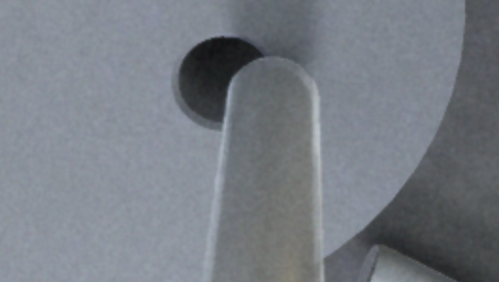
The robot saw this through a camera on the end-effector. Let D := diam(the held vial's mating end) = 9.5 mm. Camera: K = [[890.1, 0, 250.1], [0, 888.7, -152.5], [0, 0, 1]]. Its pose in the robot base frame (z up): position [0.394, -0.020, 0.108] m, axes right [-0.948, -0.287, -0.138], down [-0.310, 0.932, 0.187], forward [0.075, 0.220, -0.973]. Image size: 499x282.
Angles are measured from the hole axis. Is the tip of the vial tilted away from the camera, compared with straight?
No
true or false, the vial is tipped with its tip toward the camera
true
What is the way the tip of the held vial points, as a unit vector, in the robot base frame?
[0.12, -0.12, -0.99]
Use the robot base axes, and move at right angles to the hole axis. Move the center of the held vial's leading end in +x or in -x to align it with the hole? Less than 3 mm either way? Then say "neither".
+x
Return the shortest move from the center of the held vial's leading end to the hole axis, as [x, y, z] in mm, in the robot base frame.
[4.9, 1.8, 0.7]
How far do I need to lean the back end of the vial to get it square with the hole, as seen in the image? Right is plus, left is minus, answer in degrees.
3.2°
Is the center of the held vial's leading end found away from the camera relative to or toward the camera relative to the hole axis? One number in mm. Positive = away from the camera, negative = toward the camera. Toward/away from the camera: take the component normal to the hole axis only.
-0.3
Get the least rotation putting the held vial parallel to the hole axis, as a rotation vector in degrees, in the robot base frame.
[8, -1, 1]
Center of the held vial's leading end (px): [273, 92]
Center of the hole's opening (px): [224, 82]
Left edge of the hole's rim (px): [177, 82]
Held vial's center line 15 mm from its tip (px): [268, 190]
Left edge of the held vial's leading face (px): [233, 90]
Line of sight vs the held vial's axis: 34.6°
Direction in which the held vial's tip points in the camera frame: [0.06, -0.33, 0.94]
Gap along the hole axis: 2.7 mm
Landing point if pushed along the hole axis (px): [272, 80]
